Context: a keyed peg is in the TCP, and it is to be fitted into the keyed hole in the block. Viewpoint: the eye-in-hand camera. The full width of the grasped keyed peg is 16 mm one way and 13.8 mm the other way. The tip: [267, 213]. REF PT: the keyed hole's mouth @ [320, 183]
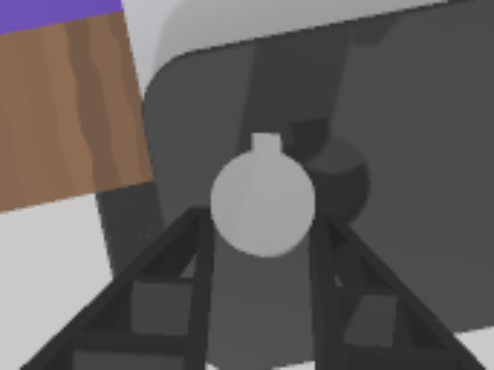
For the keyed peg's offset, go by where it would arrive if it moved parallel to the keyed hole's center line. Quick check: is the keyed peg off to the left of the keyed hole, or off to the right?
It's off to the left.
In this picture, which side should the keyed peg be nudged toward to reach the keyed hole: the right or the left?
It should be nudged toward the right.
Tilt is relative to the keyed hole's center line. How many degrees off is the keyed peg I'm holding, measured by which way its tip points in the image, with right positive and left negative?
2°
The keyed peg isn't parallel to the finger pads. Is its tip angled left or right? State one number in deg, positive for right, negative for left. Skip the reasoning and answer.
2
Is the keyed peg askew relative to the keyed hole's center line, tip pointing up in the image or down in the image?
Down
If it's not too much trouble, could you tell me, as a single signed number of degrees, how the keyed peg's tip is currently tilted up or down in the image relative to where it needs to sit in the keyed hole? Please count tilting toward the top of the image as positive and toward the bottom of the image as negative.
-12°
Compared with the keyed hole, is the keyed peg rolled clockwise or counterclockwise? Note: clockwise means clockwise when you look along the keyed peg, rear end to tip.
Clockwise
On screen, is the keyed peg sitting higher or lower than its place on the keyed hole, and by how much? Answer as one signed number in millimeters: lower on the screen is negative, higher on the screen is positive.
-4.5 mm
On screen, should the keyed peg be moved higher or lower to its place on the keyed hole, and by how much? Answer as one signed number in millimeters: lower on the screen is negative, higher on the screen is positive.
+4.5 mm
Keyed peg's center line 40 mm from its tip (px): [262, 202]
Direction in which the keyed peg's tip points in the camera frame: [0.02, 0.06, 1.00]
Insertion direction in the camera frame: [-0.01, -0.14, 0.99]
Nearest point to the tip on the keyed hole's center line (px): [321, 186]
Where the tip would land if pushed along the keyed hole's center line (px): [267, 210]
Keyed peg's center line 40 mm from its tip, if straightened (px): [272, 264]
